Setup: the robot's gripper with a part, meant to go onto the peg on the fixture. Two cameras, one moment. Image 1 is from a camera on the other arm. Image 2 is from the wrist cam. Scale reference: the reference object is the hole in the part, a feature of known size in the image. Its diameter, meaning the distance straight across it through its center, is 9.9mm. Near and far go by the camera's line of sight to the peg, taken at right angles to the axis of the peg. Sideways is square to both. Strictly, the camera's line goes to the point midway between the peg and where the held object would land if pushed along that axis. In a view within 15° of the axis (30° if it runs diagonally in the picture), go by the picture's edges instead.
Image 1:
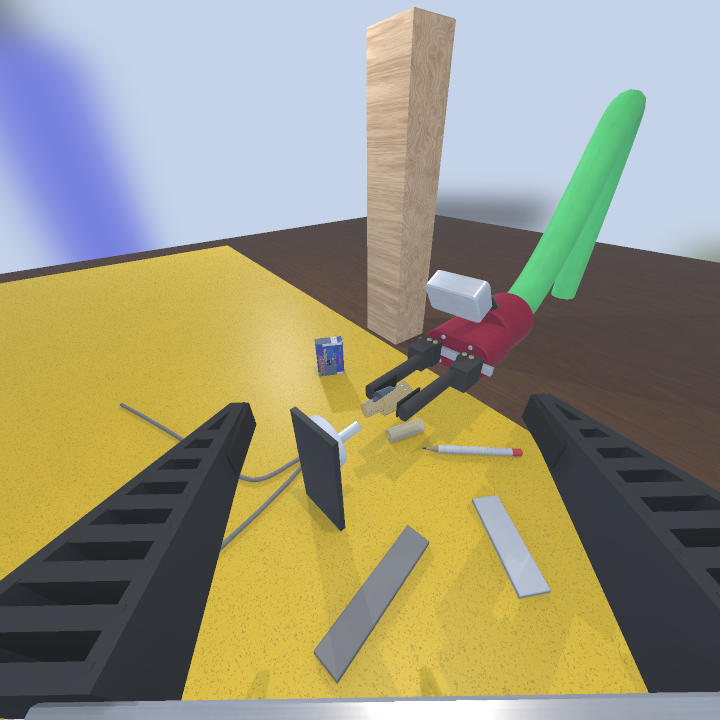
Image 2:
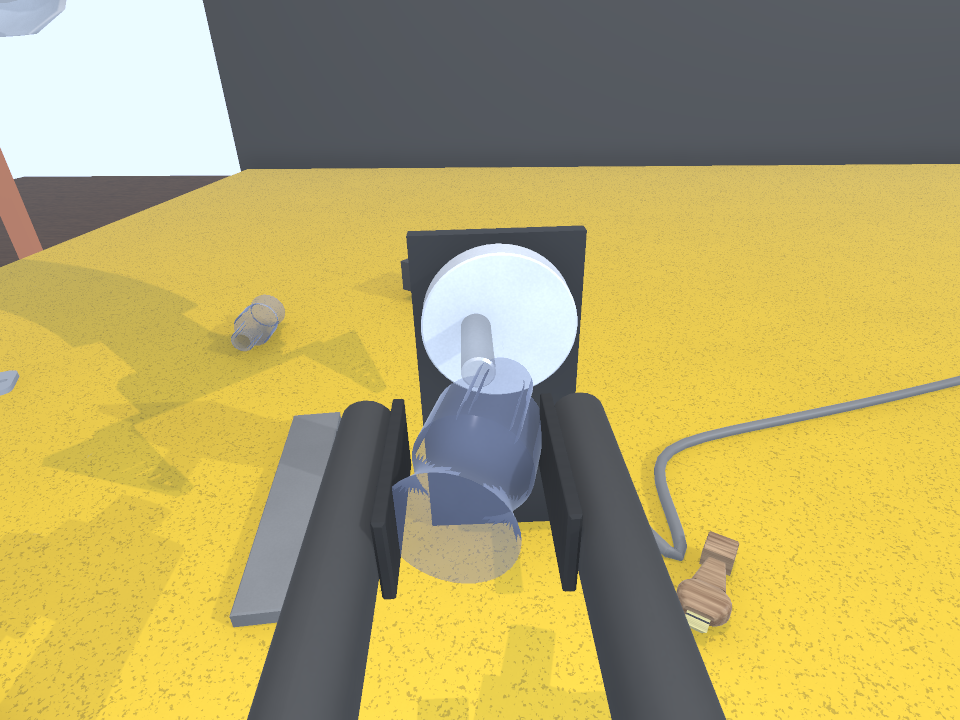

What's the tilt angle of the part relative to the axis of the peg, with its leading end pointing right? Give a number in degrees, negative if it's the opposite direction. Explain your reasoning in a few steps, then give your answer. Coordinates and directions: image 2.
Leading end at [503, 383]
30 mm back along its center line: [474, 462]
If it were straight, that would be at [514, 466]
The difference has a component of 39.7 px left
At about 5.32 px/mm, that's 39.7 / 5.32 = 7.5 mm
Its tail end leans asin(7.5 / 30) = 14° that way, so its leading end points right
So: 14

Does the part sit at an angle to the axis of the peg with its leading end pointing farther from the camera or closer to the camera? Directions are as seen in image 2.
farther

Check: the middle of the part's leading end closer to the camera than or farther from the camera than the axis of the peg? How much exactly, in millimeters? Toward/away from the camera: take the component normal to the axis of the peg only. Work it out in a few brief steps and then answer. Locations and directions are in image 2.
Image 2: leading end at [503, 383], peg at [478, 373]
Image 1: leading end at [364, 410], peg at [358, 425]
Let g be the gap along the axis, d the offset away from image 2's camera, and s the offset to the right in image 2
s ≈ 5.9 mm
In image 2 it looks 2.6 mm out along the axis: 0.51 g + 0.86 d - 0.04 s = 2.6
In image 1 it looks 12.1 mm out along the axis: 0.88 g - 0.4 d - 0.25 s = 12.1
Solving: g = 13.3 mm, d = -4.6 mm
So: 4.6 mm closer
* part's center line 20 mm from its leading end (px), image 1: [382, 402]
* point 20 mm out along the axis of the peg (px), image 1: [373, 414]
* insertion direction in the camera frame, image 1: [-0.71, 0.40, -0.57]
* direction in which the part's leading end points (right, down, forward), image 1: [-0.87, 0.31, -0.39]
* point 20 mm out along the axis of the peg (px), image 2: [481, 417]
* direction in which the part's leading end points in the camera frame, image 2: [0.22, -0.46, 0.86]
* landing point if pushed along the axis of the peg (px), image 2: [500, 356]
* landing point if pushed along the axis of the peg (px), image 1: [353, 418]
